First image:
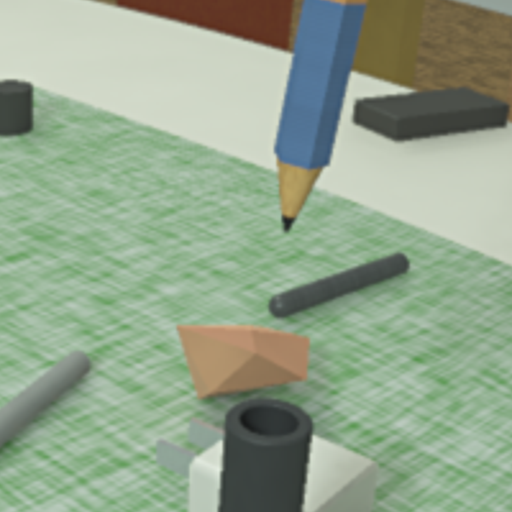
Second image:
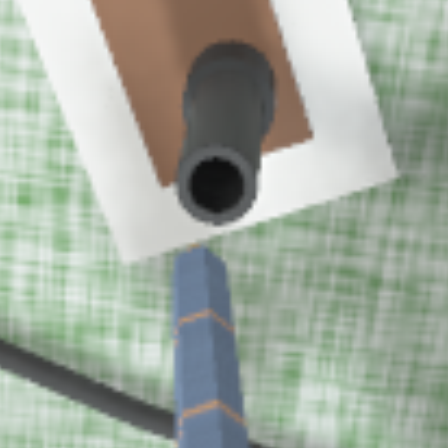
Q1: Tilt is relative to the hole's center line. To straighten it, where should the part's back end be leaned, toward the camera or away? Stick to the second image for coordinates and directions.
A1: It should be leaned away from the camera.
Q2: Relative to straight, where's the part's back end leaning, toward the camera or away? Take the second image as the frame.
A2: It's leaning toward the camera.
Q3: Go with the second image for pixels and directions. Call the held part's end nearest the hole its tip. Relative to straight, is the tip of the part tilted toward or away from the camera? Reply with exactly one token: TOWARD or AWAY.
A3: AWAY
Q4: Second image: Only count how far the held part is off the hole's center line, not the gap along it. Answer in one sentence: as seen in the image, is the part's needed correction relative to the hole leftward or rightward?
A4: Its needed correction is rightward.
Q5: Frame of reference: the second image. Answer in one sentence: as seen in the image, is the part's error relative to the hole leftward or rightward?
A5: Its error is leftward.
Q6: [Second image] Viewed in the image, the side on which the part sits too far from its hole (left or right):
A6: Left
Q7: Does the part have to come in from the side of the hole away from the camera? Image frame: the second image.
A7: No
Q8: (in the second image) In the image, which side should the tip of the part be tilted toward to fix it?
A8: Right
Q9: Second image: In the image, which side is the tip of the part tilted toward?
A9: Left
